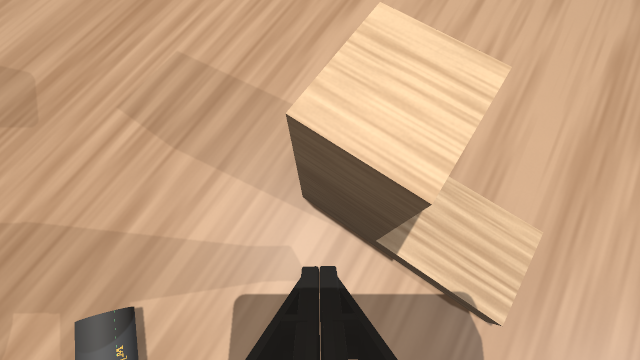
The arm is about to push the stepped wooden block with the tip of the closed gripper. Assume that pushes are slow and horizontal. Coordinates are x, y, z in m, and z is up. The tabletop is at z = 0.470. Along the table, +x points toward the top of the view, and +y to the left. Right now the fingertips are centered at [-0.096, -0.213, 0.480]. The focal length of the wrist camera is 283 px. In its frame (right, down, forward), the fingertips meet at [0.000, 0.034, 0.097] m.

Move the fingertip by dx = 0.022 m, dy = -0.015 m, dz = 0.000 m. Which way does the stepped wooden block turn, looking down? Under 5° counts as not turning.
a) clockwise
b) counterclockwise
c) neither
c

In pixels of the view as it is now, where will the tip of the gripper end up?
[360, 217]

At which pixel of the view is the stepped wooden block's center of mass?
[391, 170]

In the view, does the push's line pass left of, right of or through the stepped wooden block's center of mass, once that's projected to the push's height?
Through it
